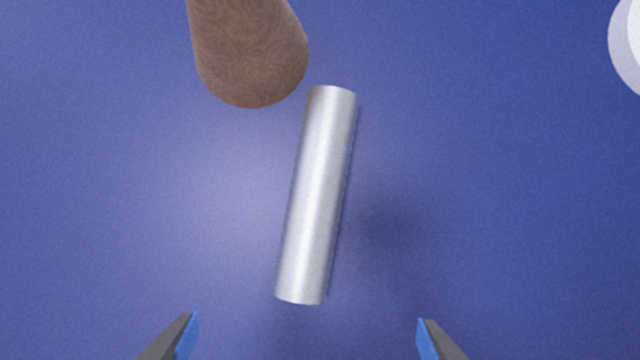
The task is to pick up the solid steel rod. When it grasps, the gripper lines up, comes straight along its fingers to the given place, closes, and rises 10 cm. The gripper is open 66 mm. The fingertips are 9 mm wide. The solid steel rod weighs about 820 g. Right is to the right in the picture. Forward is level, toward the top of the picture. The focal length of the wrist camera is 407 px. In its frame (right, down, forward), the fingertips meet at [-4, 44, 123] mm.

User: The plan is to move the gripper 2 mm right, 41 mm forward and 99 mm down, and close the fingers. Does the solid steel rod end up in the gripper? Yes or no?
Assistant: No

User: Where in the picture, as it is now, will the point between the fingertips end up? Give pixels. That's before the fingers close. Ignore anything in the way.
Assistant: [314, 200]

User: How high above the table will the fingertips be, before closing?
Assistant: 37 mm

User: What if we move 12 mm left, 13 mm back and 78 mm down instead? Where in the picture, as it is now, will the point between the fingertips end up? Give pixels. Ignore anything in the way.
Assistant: [284, 310]

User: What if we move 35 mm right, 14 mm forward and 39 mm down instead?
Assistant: [396, 263]

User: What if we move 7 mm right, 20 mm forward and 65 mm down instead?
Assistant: [325, 244]

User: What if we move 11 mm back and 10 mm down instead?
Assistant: [308, 352]

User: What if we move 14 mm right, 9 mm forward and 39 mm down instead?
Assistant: [345, 275]

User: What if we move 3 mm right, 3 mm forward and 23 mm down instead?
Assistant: [318, 300]
